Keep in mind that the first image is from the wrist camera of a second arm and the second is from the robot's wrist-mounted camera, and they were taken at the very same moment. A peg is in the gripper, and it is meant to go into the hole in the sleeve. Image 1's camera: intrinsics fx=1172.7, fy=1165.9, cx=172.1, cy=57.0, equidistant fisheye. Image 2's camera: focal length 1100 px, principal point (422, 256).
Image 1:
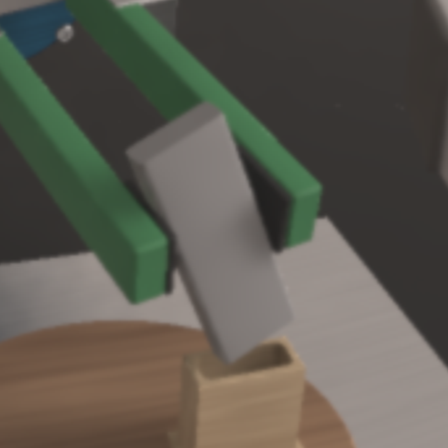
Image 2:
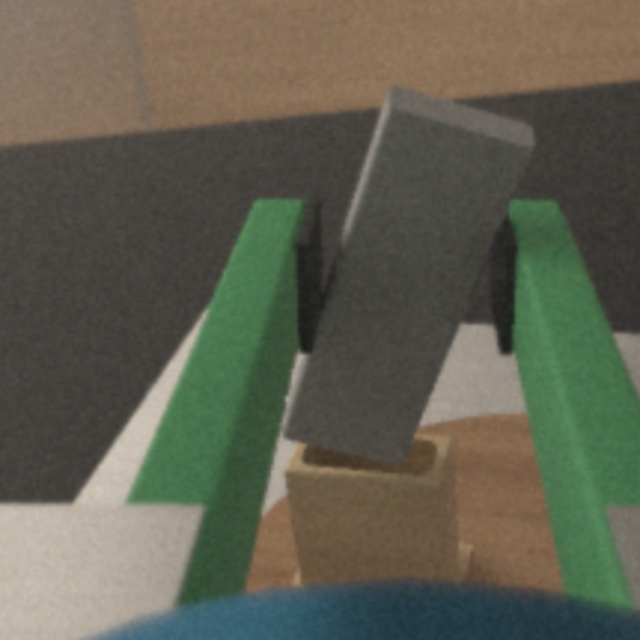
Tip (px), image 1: (254, 333)
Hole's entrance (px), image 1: (243, 360)
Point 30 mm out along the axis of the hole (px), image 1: (253, 250)
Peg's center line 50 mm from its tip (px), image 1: (187, 165)
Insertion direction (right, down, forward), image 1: [-0.03, 0.91, 0.41]
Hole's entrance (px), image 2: (369, 452)
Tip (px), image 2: (343, 437)
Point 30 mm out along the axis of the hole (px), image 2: (353, 294)
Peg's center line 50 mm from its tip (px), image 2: (442, 170)
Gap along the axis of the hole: 5.1 mm
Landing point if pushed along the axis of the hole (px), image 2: (346, 462)
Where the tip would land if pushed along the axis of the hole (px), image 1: (252, 351)
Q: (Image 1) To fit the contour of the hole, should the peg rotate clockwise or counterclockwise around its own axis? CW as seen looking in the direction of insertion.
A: Clockwise
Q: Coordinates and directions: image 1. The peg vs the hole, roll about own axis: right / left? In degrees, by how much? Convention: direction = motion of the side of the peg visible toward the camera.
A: Right, 12.3°
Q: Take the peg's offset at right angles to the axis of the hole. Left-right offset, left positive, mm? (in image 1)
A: -1.8 mm
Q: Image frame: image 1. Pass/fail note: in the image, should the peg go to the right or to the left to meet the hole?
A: To the left
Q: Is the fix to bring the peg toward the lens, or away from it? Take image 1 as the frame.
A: Toward the lens, 3.8 mm.
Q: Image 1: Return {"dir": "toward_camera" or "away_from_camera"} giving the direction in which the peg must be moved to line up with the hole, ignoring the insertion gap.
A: {"dir": "toward_camera"}
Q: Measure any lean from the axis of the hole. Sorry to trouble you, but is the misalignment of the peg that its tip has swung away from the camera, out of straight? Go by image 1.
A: Yes
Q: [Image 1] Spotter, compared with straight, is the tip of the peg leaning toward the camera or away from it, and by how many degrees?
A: Away from the camera, 9.4°
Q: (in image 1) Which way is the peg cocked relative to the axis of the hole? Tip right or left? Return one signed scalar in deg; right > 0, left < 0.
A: 18.8
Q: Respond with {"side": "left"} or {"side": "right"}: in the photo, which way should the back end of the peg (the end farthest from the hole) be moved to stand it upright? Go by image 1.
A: {"side": "right"}
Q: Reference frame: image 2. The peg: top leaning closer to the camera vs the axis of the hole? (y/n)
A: Yes
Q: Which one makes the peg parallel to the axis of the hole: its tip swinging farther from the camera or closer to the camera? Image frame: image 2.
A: Closer
